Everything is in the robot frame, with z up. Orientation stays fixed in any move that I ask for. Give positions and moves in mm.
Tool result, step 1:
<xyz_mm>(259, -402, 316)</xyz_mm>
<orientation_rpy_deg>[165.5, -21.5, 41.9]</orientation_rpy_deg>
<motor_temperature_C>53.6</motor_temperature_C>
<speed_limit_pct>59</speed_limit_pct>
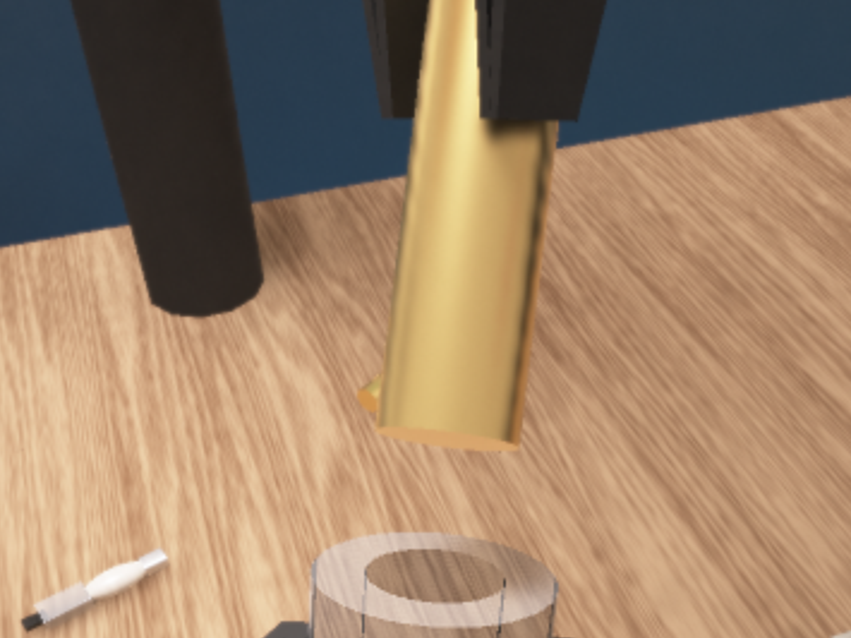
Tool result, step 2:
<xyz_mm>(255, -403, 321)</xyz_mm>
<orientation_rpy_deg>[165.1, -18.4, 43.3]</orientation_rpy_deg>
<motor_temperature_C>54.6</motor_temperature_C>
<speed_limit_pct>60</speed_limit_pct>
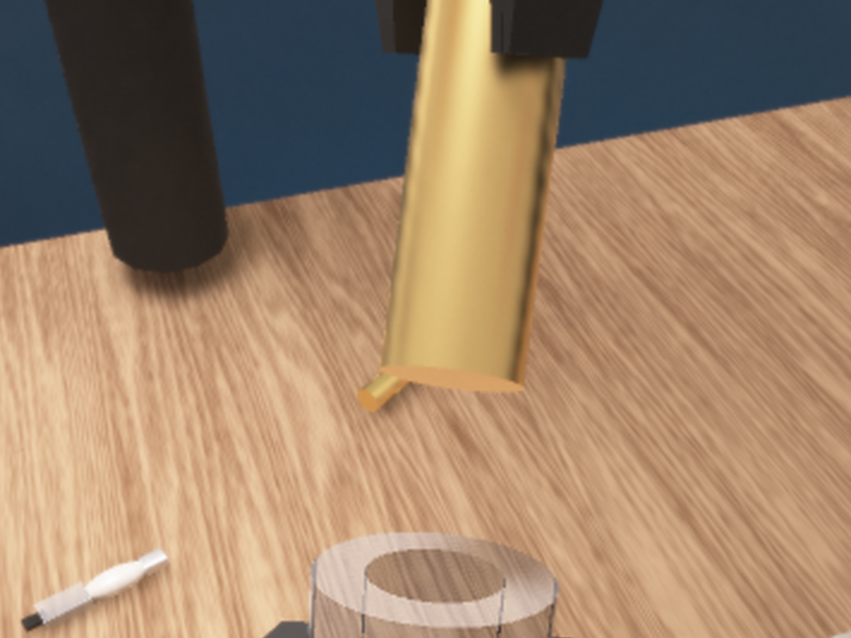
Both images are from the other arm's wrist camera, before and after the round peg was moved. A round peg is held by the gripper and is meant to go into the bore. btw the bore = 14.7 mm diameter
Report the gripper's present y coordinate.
-403

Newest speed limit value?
60%
